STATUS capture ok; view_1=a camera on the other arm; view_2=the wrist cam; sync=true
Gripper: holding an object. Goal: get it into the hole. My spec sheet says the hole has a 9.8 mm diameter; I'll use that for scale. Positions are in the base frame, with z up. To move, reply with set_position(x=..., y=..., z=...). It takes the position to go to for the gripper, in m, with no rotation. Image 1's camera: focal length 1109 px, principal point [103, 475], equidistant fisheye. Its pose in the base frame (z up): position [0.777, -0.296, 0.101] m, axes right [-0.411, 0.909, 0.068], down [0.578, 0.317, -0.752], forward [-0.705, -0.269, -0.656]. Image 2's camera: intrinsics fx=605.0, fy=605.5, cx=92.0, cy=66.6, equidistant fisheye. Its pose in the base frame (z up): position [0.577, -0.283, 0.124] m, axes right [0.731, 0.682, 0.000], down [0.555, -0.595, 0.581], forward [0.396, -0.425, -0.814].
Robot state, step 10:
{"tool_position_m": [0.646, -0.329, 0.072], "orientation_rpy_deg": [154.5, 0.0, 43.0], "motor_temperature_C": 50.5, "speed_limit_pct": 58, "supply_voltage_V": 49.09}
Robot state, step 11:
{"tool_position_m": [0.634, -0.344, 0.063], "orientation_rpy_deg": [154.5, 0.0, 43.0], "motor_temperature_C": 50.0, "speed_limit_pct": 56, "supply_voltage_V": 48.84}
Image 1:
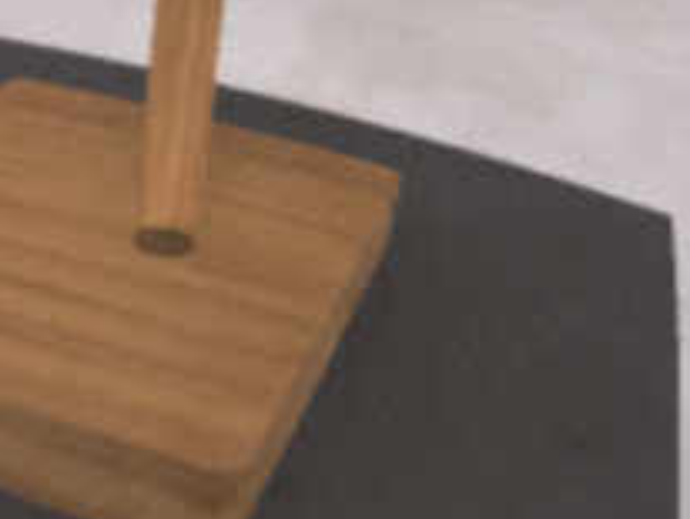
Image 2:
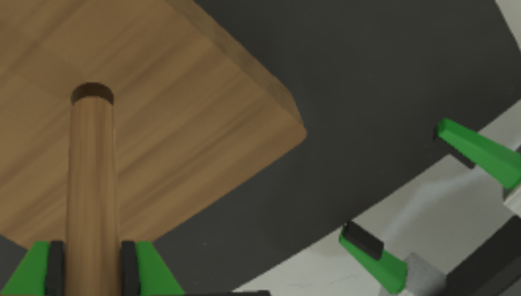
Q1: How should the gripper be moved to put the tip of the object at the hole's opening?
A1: set_position(x=0.634, y=-0.344, z=0.058)
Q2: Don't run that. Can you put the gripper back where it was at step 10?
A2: set_position(x=0.646, y=-0.329, z=0.072)
